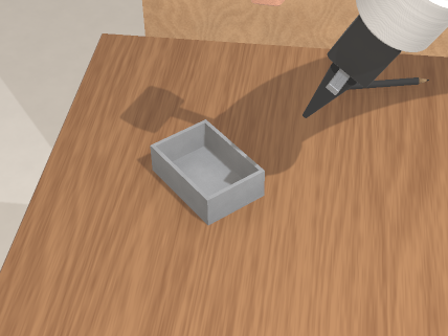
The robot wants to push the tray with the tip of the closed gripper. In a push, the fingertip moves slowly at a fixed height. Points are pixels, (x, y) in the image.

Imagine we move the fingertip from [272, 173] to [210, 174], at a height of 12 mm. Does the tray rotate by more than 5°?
Yes
